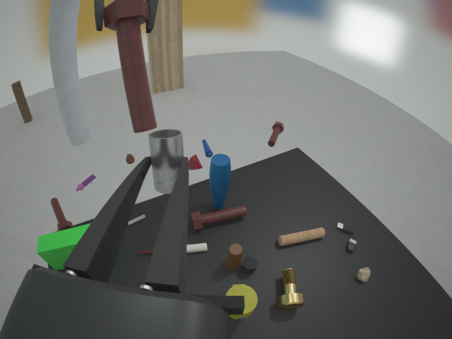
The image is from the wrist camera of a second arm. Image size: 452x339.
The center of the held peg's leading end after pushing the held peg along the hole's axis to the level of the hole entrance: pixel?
(146, 134)
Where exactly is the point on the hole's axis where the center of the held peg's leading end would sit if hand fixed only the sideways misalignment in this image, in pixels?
(165, 128)
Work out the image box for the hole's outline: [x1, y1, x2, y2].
[150, 129, 180, 138]
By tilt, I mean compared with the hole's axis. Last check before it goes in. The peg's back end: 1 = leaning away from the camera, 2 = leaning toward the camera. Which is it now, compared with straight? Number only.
1
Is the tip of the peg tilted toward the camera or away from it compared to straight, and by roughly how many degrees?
Toward the camera, 5°
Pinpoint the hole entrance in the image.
(165, 133)
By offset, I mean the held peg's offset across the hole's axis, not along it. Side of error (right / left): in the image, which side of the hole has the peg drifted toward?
Left
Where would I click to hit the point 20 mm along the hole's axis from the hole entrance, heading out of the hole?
(163, 107)
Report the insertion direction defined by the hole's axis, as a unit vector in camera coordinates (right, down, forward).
[-0.02, 0.90, 0.43]
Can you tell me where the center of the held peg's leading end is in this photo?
(145, 129)
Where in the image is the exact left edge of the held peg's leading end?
(133, 132)
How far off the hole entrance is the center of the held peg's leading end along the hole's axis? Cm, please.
0.43 cm
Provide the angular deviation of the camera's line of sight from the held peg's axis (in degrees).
81
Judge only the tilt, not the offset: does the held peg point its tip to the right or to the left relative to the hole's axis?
Right
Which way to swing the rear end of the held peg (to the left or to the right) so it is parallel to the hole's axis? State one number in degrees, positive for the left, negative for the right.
-7
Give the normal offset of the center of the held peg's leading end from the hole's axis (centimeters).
1.48
